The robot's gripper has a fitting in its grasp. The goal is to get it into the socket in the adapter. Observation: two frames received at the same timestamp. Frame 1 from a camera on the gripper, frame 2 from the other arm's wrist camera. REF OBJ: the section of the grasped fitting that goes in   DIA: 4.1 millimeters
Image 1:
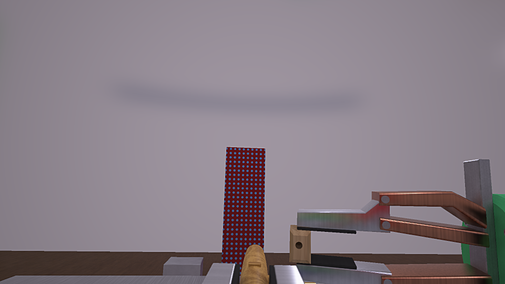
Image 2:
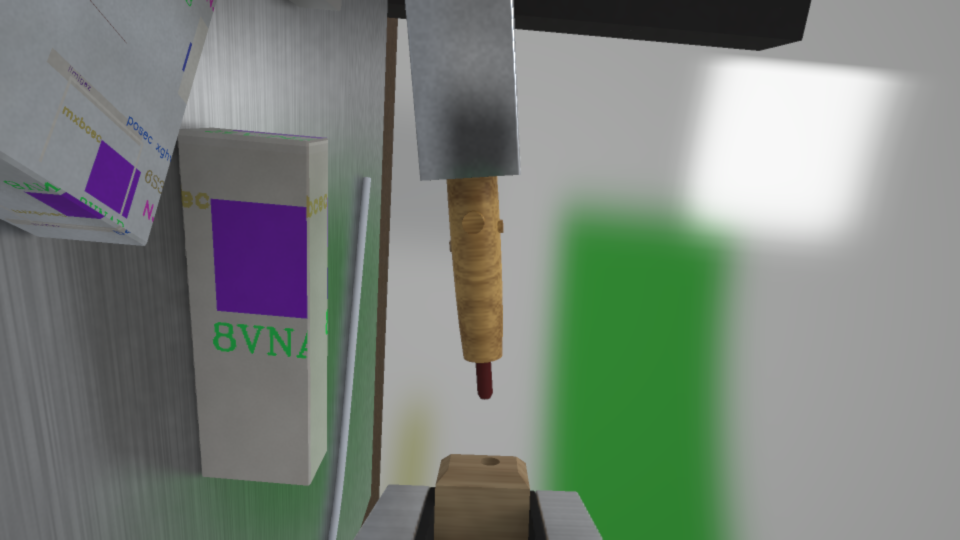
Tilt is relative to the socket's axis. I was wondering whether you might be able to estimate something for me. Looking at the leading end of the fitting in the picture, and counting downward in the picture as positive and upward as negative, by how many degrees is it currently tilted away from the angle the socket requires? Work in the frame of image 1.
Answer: -5.4°
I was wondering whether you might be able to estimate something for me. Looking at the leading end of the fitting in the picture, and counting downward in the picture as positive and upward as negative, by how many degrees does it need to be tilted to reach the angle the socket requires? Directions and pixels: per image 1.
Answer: +5.4°
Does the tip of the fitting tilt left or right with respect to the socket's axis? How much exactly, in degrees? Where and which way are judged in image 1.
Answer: 7.5° left
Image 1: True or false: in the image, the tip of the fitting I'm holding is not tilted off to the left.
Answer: False
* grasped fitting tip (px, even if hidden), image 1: (255, 247)
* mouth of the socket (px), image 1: (298, 245)
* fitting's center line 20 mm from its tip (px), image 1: (254, 259)
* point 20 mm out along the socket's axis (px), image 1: (299, 253)
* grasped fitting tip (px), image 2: (485, 397)
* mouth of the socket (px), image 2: (489, 461)
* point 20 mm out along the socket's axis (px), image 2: (492, 368)
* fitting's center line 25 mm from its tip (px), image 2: (479, 304)
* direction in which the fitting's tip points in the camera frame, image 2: [0.06, 0.98, 0.18]
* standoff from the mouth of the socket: 6.3 mm
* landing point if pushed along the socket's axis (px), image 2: (484, 421)
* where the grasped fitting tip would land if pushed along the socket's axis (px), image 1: (256, 244)
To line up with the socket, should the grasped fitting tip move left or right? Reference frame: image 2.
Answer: right
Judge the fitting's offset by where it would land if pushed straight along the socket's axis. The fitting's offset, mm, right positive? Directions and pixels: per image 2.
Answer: -1.5 mm
